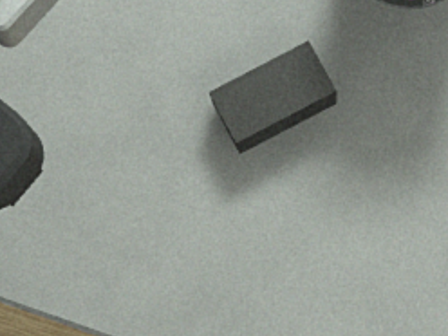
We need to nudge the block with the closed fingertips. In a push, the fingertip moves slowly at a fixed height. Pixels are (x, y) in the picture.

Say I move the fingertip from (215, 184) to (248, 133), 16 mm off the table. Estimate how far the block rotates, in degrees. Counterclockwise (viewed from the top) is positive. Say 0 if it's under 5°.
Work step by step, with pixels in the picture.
In the picture, it goes mostly up.
The center of mass is at (273, 98).
The push's line passes through the center of mass.
Pushing up, through the center of mass, slides it with almost no turn.
Answer: 0
